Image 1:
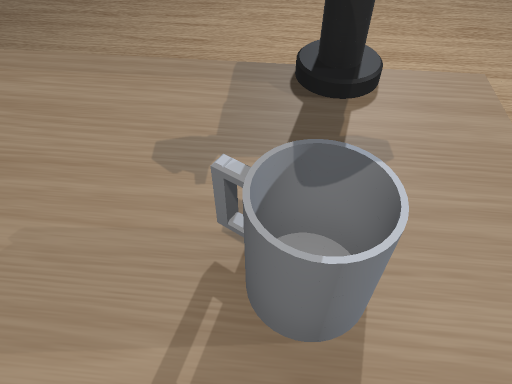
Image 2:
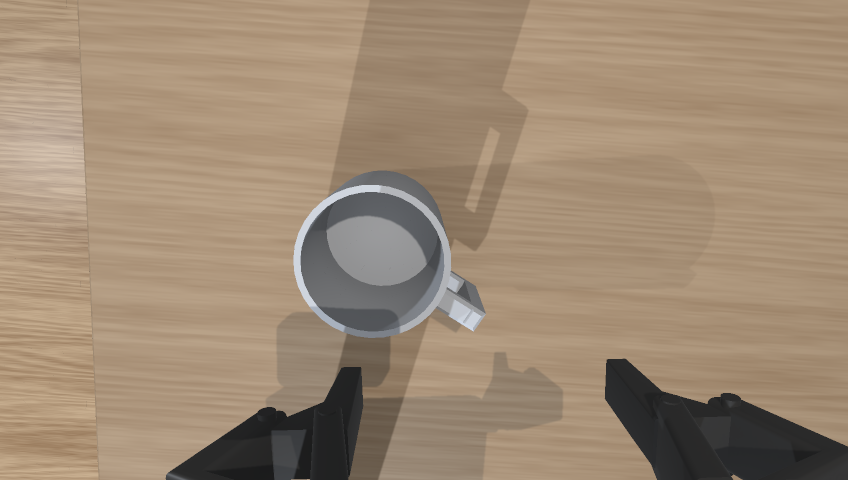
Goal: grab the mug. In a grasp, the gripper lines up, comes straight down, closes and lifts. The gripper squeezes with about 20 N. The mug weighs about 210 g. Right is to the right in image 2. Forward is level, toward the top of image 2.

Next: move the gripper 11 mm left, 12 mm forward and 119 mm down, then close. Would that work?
Yes.
